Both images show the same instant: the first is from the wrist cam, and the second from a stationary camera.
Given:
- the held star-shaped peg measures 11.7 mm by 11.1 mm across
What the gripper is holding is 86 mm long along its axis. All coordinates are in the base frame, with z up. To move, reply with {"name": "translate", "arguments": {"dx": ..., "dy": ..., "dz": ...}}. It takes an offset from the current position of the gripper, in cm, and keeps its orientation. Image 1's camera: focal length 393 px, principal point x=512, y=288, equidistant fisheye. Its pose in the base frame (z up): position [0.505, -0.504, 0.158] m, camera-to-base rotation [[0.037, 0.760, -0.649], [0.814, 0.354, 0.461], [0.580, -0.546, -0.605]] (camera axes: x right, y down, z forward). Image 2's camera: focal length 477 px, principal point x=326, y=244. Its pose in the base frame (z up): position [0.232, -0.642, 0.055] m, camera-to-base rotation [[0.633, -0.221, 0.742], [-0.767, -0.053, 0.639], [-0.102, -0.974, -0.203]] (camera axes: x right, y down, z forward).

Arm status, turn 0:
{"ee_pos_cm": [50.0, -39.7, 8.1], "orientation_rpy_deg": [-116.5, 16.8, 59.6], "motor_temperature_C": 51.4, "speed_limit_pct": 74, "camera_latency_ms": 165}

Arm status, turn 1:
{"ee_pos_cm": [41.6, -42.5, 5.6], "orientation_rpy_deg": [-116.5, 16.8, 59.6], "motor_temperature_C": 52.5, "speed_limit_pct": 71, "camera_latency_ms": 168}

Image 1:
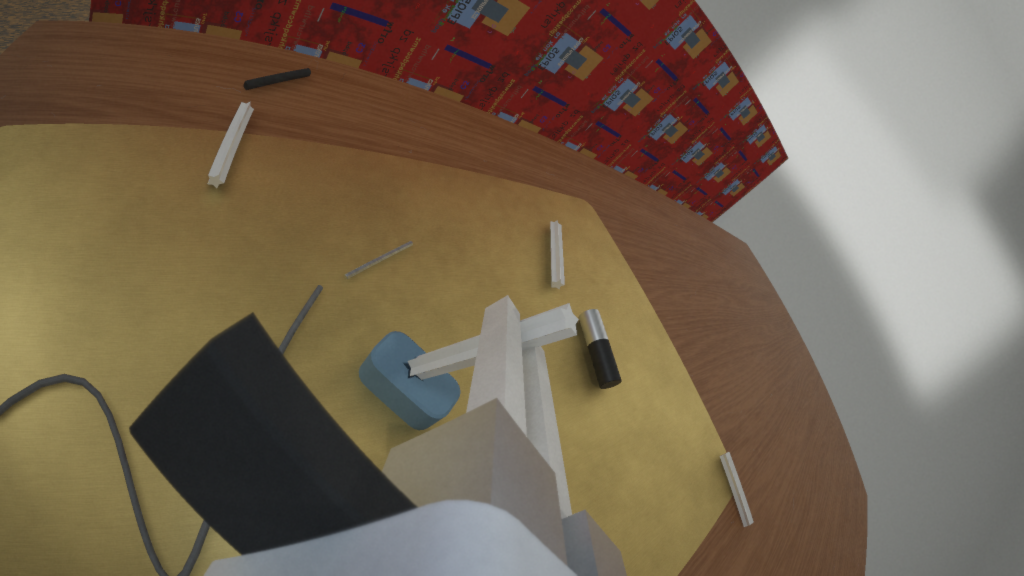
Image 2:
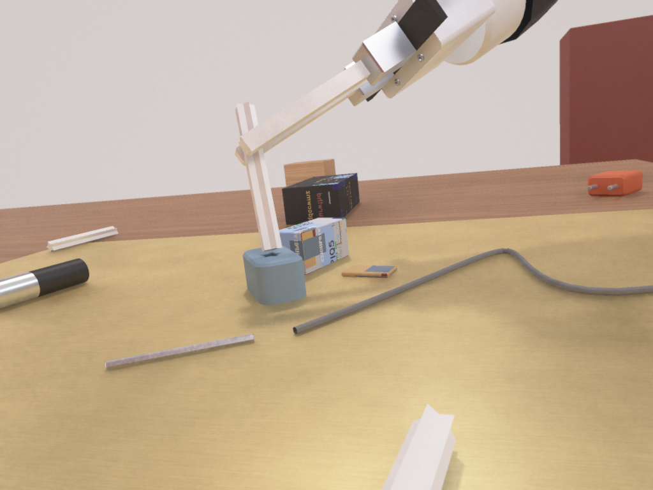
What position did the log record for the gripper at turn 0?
[50.0, -39.7, 8.1]
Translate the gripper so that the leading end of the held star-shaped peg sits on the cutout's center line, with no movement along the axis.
{"name": "translate", "arguments": {"dx": -0.1, "dy": 0.1, "dz": 0.0}}
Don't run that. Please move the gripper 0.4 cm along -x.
{"name": "translate", "arguments": {"dx": -0.4, "dy": 0.0, "dz": 0.0}}
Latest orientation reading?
[-116.5, 16.8, 59.6]
